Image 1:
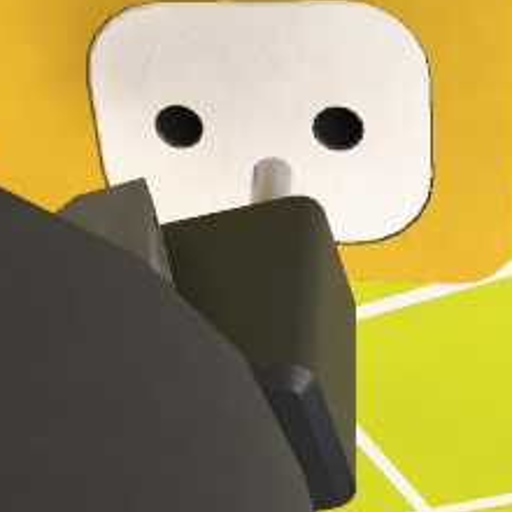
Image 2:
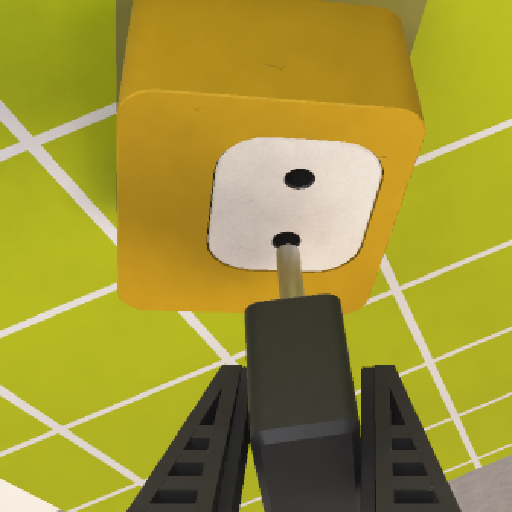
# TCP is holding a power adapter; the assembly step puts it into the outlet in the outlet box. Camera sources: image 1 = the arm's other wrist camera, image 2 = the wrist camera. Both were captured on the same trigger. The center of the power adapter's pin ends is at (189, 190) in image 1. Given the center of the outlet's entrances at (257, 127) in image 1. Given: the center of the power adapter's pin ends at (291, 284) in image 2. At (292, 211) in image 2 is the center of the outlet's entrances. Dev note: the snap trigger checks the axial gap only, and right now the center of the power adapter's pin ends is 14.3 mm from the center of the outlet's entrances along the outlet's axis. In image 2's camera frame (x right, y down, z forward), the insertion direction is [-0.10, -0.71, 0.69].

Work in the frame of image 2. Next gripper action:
Tilt the power adapter's tail end 2° left and 6° farther from the camera, pivoting on its tip. Turn it 12° clockwise, as seen from its tail end. Move the power adapter 1.0 mm right and 4.9 mm closer to the camera. Then push it straight in.
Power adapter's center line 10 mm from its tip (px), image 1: (179, 243)
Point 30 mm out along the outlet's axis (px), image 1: (204, 278)
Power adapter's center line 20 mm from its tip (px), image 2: (300, 370)
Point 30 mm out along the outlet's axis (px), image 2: (300, 341)
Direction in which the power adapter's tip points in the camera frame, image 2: [-0.14, -0.63, 0.76]
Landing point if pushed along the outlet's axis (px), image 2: (288, 227)
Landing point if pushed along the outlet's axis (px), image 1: (215, 126)
